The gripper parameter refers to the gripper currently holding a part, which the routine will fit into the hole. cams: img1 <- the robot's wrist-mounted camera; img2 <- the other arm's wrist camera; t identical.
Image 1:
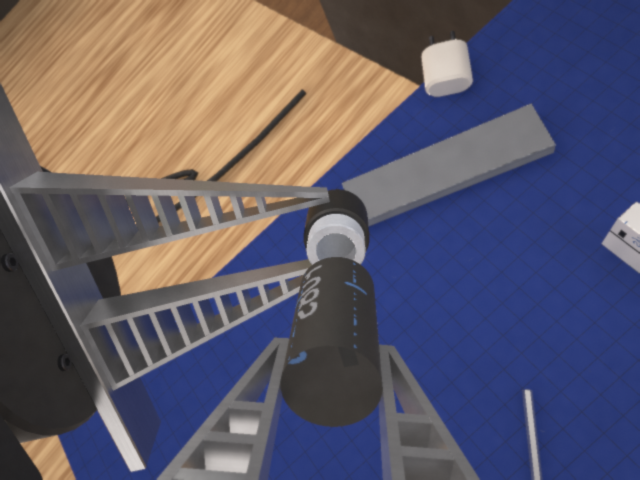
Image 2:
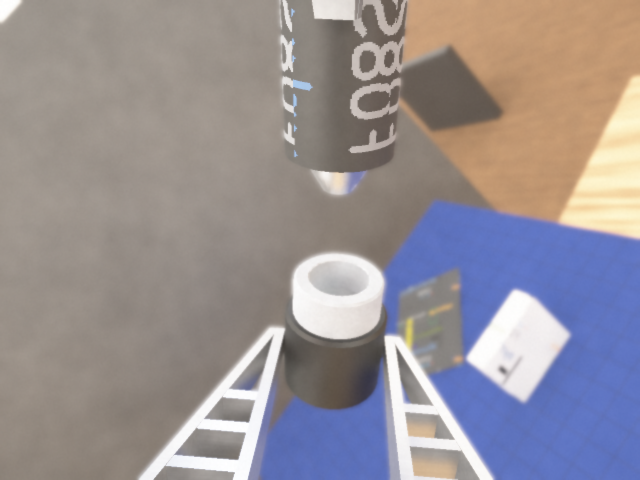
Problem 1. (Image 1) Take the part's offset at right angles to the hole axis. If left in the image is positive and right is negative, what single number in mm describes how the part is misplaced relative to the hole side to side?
-1 mm
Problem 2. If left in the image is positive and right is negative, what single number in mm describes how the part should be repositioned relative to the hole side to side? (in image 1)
+1 mm
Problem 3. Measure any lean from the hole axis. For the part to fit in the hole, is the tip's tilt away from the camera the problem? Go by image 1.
Yes
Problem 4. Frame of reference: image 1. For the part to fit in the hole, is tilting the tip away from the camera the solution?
No
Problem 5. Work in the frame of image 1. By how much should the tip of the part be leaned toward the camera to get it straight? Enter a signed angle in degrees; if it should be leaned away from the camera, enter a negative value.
2.3°
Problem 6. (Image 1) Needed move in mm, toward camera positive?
-2 mm
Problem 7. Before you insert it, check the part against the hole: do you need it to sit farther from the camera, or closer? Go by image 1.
Farther
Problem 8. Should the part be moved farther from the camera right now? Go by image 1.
Yes
